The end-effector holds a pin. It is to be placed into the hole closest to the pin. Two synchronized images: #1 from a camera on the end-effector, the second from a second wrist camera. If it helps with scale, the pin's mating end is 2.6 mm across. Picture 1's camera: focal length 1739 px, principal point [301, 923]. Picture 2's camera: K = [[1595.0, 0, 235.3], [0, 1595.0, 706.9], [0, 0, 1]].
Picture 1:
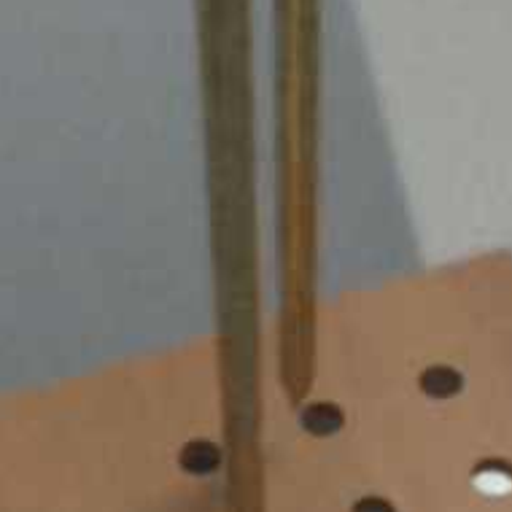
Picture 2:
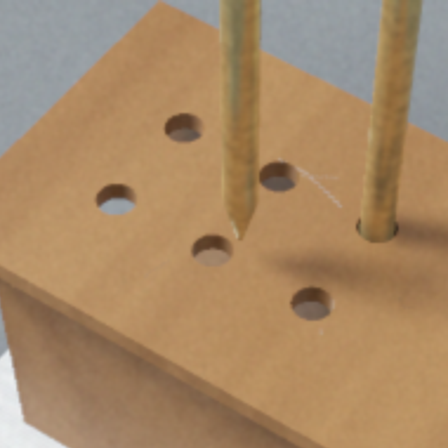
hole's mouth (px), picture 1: [322, 418]
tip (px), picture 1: [296, 413]
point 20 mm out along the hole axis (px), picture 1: [325, 171]
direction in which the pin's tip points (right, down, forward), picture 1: [0.00, 0.44, 0.90]
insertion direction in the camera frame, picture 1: [0.00, 0.44, 0.90]
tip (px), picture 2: [240, 238]
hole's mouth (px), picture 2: [212, 250]
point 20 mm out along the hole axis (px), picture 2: [208, 24]
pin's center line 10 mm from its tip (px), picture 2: [240, 131]
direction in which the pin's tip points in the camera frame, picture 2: [0.00, 0.44, 0.90]
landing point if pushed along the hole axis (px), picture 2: [240, 257]
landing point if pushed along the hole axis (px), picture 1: [296, 434]
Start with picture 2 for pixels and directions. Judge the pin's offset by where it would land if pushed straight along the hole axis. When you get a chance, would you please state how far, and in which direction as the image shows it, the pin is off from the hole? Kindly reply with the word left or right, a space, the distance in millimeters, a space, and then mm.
right 2.0 mm
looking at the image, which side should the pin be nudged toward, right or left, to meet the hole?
left
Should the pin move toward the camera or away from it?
away
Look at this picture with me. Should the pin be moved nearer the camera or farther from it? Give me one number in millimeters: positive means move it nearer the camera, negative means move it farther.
-0.7 mm
